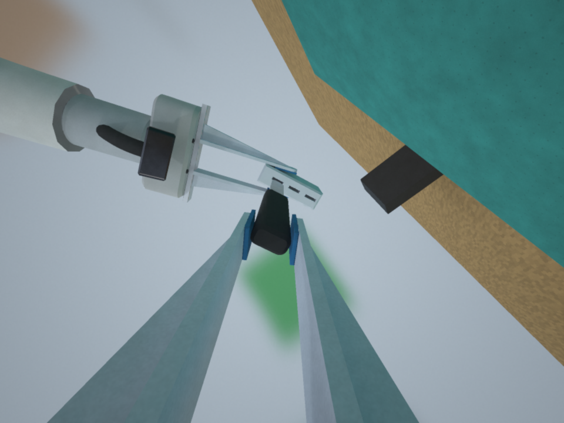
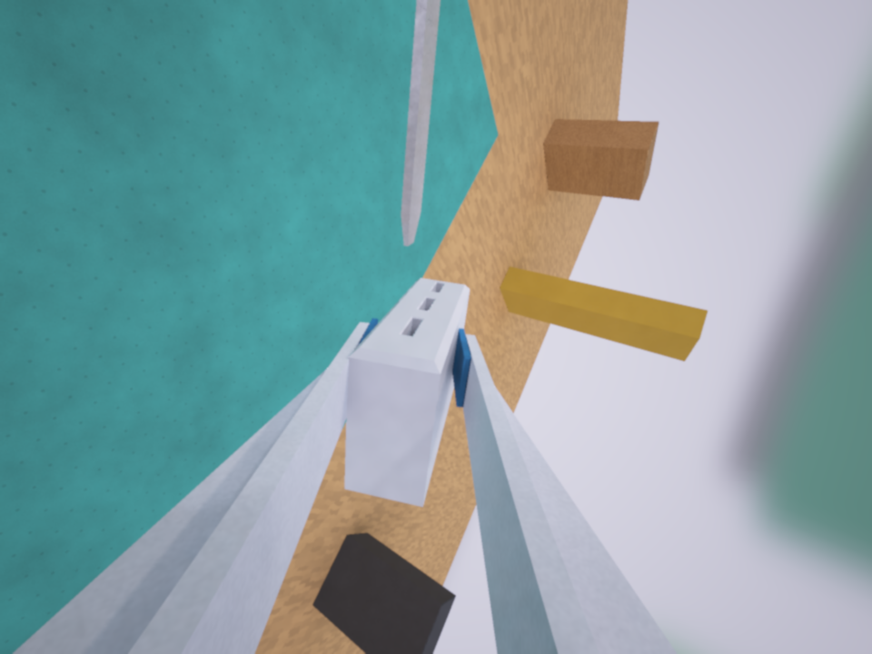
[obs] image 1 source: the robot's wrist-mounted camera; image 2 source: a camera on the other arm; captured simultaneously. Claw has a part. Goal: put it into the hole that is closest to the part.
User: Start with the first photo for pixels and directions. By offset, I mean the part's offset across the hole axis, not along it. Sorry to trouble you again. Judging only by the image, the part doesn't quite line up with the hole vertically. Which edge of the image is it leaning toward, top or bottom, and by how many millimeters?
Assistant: Top, 3 mm
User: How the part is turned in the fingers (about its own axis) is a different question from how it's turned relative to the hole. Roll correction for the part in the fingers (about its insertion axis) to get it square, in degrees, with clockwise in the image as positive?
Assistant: -21°
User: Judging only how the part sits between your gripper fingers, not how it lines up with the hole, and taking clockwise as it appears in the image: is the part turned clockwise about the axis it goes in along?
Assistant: Yes
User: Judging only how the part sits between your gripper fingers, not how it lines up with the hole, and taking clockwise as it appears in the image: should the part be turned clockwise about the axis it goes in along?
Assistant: No
